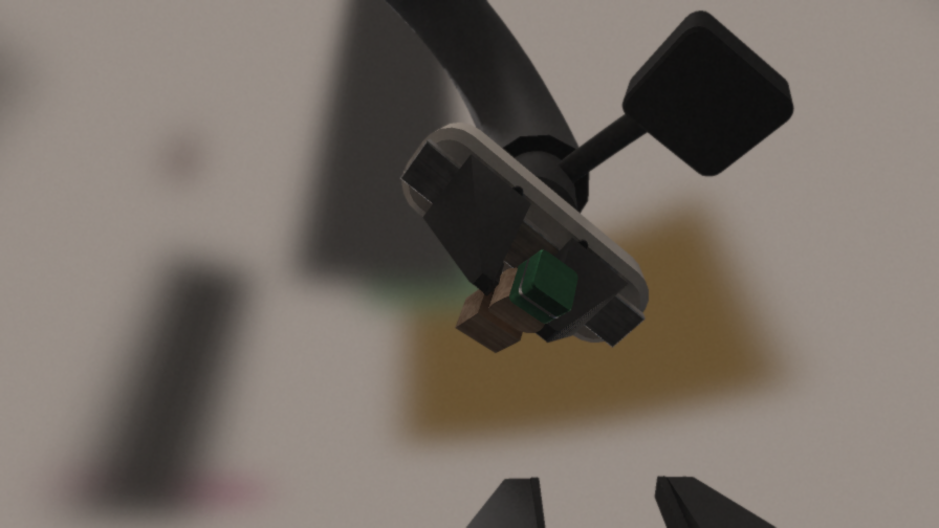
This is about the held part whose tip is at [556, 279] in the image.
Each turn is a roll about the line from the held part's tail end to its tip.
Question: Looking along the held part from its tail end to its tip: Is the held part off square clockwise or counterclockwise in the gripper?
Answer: clockwise
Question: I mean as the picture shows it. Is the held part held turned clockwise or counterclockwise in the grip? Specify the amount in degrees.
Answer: 9° counterclockwise
